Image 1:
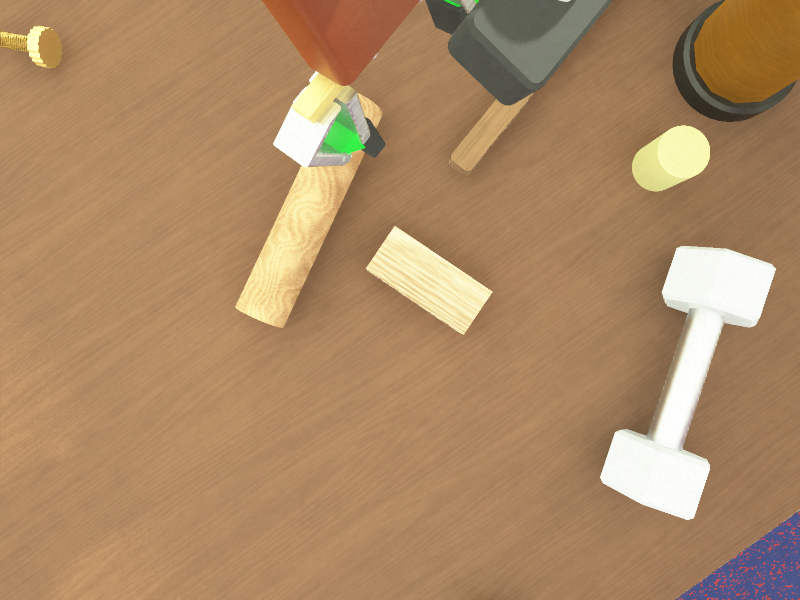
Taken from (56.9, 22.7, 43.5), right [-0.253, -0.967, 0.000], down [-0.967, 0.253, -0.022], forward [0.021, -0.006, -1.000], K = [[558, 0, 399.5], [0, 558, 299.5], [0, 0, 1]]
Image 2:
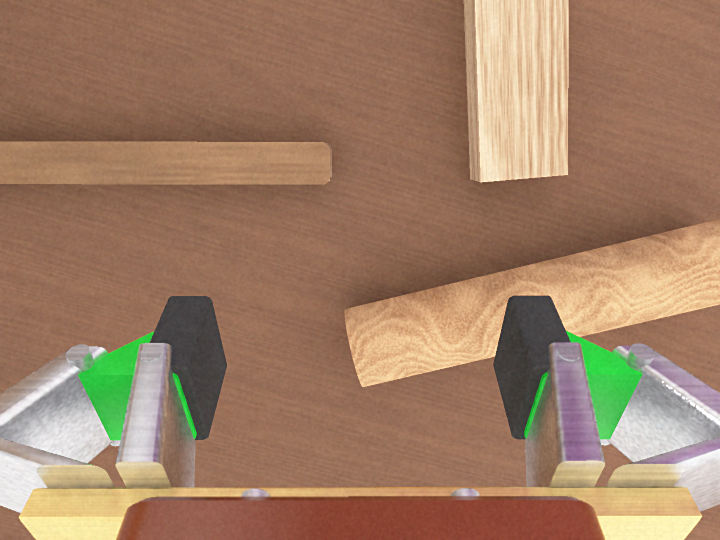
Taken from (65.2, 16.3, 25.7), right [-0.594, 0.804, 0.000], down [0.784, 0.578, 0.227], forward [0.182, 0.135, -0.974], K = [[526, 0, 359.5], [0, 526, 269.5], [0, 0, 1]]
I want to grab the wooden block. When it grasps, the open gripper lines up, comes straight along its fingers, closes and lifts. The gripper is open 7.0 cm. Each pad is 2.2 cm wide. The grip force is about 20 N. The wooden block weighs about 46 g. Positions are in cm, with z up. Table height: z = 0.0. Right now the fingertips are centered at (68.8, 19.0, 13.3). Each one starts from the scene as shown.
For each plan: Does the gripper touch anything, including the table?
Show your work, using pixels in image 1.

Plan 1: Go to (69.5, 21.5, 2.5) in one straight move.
Path of the gripper's tip: (411, 84) to (373, 144)
Height above the table: 13.3 cm to 2.5 cm
After 9.4 cm, a finger hits the wooden rod at (327, 177).
Answer: Yes

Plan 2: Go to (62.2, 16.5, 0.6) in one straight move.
Path of the gripper's tip: (411, 84) to (460, 225)
Height above the table: 13.3 cm to 0.6 cm
After 12.1 cm, a finger hits the wooden block at (405, 245).
Answer: Yes

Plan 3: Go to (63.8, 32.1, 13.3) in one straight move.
Path of the gripper's tip: (411, 84) to (201, 233)
Height above the table: 13.3 cm to 13.3 cm
Nothing is in the way.
Answer: No

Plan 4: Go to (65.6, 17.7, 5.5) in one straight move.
Path of the gripper's tip: (411, 84) to (439, 171)
Height above the table: 13.3 cm to 5.5 cm
Nothing is in the way.
Answer: No

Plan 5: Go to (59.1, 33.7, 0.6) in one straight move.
Path of the gripper's tip: (411, 84) to (254, 320)
Height above the table: 13.3 cm to 0.6 cm
After 15.7 cm, a finger hits the wooden rod at (309, 220).
Answer: Yes
